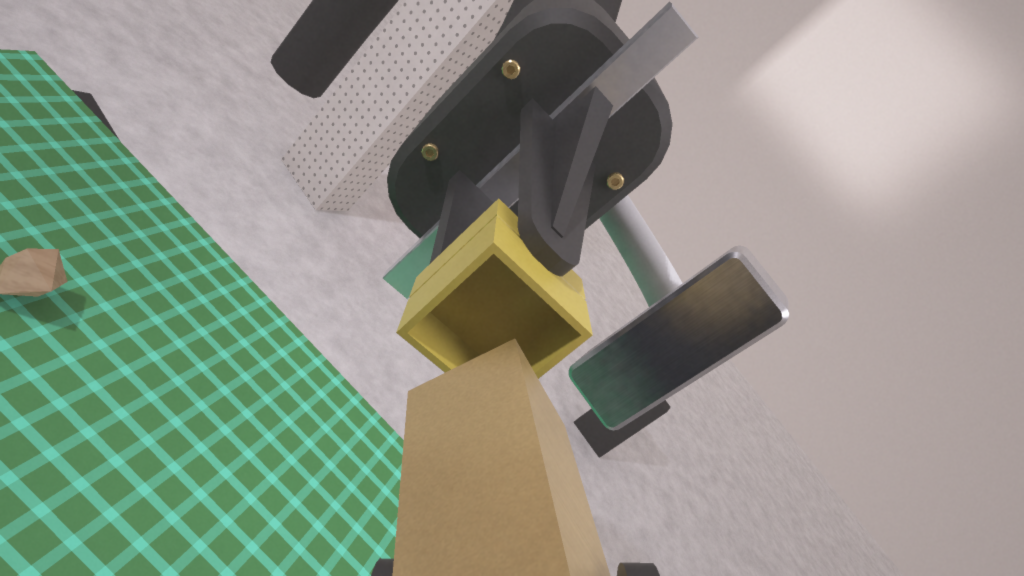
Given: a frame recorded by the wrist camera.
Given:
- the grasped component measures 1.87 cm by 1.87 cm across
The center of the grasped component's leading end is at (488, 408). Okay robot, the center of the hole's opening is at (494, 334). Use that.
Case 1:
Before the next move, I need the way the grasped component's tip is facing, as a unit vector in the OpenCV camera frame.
[-0.11, -0.40, 0.91]

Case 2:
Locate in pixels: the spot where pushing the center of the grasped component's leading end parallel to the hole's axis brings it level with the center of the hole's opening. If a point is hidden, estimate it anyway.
(492, 367)

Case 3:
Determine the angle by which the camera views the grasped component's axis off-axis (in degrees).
35°

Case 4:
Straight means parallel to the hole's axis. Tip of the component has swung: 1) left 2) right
1

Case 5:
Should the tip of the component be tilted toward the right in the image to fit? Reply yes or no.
yes

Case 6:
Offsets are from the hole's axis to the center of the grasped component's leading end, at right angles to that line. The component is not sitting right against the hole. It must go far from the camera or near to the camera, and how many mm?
Near to the camera, by 6.8 mm.

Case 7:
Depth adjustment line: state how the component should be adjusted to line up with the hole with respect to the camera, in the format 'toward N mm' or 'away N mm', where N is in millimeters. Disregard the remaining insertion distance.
toward 6.8 mm

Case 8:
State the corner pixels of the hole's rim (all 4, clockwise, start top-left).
(407, 332), (493, 253), (581, 335), (494, 405)

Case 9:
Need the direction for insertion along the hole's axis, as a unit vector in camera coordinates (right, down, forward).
[0.01, -0.44, 0.90]

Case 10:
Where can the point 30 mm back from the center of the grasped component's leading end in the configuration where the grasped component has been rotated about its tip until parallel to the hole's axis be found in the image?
(475, 564)

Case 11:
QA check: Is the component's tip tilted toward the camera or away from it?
The tip is tilted 3° away from the camera.

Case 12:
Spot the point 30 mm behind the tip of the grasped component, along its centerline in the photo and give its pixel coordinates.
(507, 556)

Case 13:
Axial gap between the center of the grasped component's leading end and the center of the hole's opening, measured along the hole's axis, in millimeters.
12.0 mm

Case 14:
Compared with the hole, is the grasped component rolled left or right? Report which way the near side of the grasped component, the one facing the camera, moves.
Right

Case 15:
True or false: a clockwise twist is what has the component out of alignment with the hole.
True
